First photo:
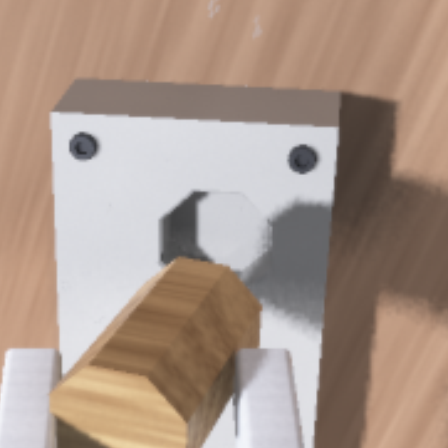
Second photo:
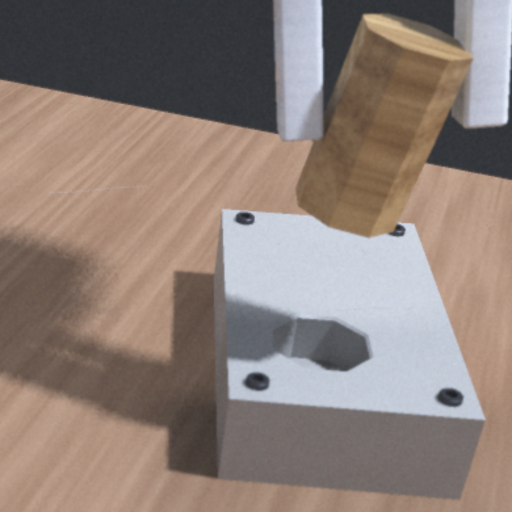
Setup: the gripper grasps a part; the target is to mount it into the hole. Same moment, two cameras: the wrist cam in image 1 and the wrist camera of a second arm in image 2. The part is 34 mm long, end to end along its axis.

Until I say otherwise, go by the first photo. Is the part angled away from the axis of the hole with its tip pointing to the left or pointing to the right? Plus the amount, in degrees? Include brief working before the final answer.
Tip at [200, 317]
30 mm back along its center line: [127, 419]
If it were straight, that would be at [172, 427]
The difference has a component of 45.8 px to the left
At about 7.87 px/mm, that's 45.8 / 7.87 = 5.8 mm
Its back end leans asin(5.8 / 30) = 11° that way, so its tip points to the right
=> Right, 11°
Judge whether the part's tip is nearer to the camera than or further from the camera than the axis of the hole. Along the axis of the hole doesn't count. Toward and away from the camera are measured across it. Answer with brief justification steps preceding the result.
The first photo: tip at [200, 317], hole at [215, 245]
The second photo: tip at [343, 209], hole at [321, 341]
Let g be the gap along the axis, d the offset away from the first photo's camera, and s the offset to the right in the first photo
s ≈ 0.6 mm
In the first photo it looks 10.8 mm out along the axis: 0.42 g + 0.91 d = 10.8
In the second photo it looks 24.9 mm out along the axis: 0.85 g + 0.53 d = 24.9
Solving: g = 30.7 mm, d = -2.3 mm
=> Nearer
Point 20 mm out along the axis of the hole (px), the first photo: [201, 297]
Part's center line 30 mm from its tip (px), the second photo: [408, 56]
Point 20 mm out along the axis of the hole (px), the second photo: [338, 256]
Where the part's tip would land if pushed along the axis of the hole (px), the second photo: [316, 347]
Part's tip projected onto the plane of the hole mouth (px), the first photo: [222, 233]
